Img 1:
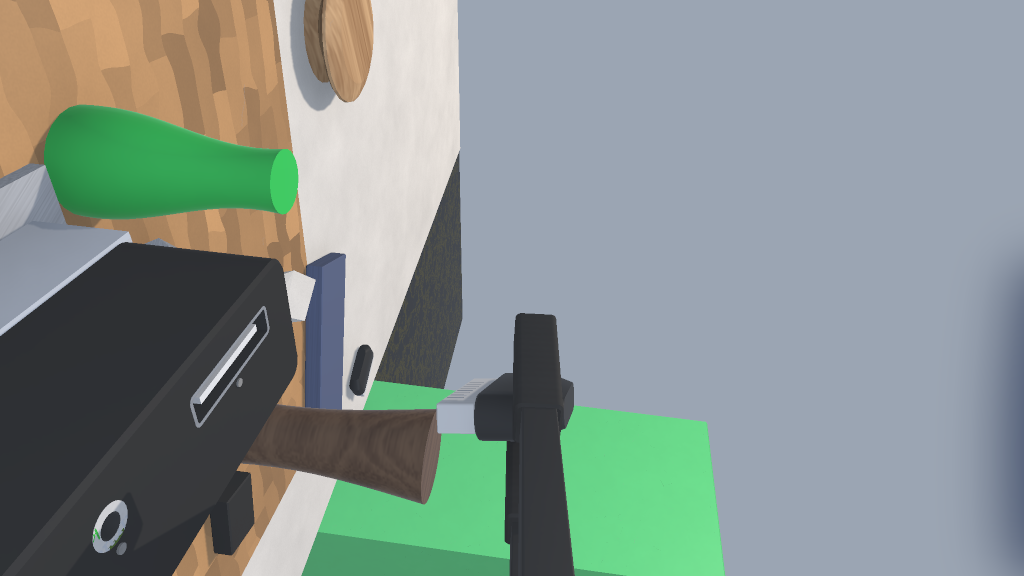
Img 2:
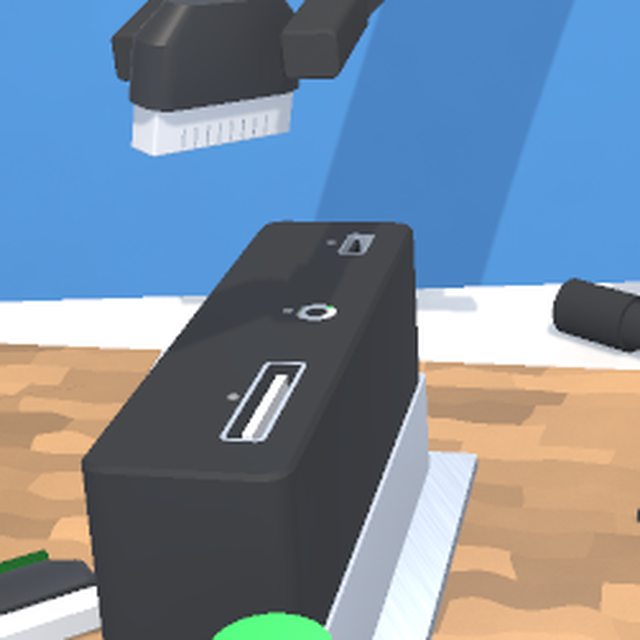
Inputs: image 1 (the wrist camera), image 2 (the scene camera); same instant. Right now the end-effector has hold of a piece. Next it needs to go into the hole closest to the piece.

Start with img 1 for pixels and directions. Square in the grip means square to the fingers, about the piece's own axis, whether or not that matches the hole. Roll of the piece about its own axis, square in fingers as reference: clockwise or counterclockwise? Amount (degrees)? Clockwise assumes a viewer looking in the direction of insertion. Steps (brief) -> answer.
Across its leading end, its midline runs from [456, 389] to [457, 416]
Square in the fingers, that would run from [455, 392] to [459, 413]
So it's rolled about 31° clockwise
Answer: 31 degrees clockwise
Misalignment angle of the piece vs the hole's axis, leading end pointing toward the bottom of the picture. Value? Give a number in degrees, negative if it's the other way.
7
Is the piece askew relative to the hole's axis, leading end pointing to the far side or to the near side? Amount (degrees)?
7 degrees to the far side
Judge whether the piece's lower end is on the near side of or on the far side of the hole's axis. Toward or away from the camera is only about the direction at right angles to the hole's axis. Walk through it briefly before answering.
Img 1: leading end at [457, 403], hole at [233, 361]
Img 2: leading end at [212, 139], hole at [265, 399]
Let g be the gap along the axis, d the offset away from img 1's camera, and s the offset downward in img 1
s ≈ 2.9 mm
In img 1 it looks 47.0 mm out along the axis: 0.9 g + 0.44 d = 47.0
In img 2 it looks -5.5 mm across the axis (right is positive): -0.86 d - 0.5 s = -5.5
Solving: g = 49.9 mm, d = 4.7 mm
Answer: far side
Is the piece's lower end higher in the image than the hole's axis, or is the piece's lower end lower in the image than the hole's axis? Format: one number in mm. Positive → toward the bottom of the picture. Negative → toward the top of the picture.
2.9
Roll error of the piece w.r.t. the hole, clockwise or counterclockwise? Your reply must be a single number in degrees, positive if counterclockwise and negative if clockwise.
-32
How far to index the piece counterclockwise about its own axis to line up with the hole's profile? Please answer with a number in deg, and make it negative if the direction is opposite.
32
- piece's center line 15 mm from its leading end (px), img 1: [523, 403]
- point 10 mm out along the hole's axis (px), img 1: [277, 367]
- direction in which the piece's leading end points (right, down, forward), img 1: [-0.98, 0.02, 0.18]
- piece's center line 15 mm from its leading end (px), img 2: [220, 55]
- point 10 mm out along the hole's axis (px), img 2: [261, 349]
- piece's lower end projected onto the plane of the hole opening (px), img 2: [235, 401]
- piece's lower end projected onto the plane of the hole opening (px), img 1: [241, 375]
